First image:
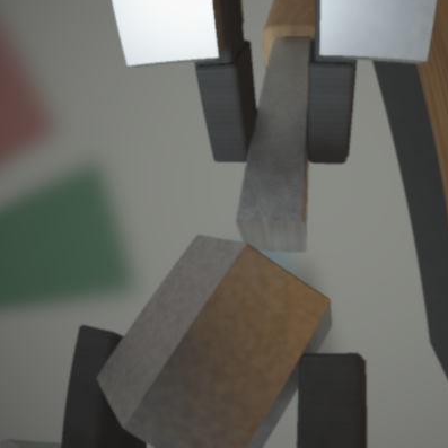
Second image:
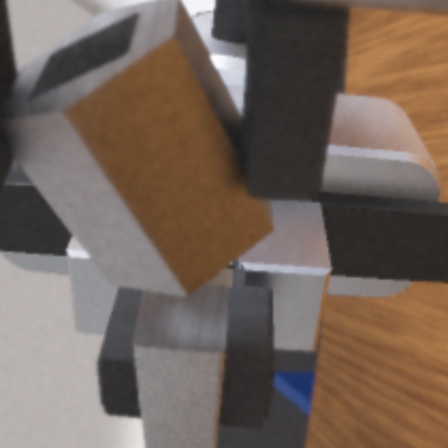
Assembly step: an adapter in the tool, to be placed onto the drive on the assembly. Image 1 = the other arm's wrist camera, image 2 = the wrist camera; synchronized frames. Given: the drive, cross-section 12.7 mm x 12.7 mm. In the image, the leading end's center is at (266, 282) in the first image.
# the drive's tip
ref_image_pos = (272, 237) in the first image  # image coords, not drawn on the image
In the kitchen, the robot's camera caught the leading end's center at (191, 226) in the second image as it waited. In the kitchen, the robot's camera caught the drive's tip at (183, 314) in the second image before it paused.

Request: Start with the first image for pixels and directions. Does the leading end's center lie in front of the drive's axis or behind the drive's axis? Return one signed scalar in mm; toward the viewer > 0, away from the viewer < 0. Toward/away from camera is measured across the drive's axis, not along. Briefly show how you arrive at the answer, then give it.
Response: The first image: leading end at (266, 282), drive at (272, 237)
The second image: leading end at (191, 226), drive at (183, 314)
Let g be the gap along the axis, d the offset away from the first image's camera, and s the offset to the right in the first image
s ≈ -0.4 mm
In the first image it looks 7.3 mm out along the axis: 0.89 g + 0.46 d = 7.3
In the second image it looks 12.0 mm out along the axis: 0.64 g - 0.74 d - 0.18 s = 12.0
Solving: g = 11.4 mm, d = -6.2 mm
So: 6.2
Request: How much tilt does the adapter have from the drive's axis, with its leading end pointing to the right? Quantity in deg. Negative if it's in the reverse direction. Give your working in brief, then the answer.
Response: Leading end at (266, 282)
20 mm back along its center line: (200, 386)
If it were straight, that would be at (257, 407)
The difference has a component of 59.8 px to the left
At about 6.85 px/mm, that's 59.8 / 6.85 = 8.7 mm
Its rear end leans asin(8.7 / 20) = 26° that way, so its leading end points to the right
So: 26
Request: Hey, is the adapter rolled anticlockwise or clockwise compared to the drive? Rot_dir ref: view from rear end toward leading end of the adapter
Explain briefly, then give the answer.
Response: Across its leading end, its midline runs from (211, 252) to (332, 313)
Matched to the drive, that would run from (209, 250) to (332, 314)
So it's rolled about 5° anticlockwise
So: anticlockwise
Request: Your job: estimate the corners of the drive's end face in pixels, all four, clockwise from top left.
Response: (234, 219), (305, 221), (306, 252), (246, 250)
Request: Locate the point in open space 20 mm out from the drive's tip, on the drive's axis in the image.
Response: (264, 340)
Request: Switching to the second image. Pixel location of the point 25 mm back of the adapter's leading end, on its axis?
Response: (99, 77)
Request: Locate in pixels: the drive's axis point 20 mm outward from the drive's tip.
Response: (183, 207)
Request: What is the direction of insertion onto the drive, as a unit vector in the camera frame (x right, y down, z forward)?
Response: [-0.02, 0.72, 0.69]
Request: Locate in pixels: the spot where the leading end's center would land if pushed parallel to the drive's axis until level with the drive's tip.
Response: (190, 283)
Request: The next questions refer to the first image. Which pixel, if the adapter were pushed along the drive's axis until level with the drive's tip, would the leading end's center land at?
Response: (272, 221)
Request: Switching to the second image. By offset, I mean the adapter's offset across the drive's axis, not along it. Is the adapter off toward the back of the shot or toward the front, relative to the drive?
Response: Toward the back
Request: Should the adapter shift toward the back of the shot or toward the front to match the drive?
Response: Toward the front
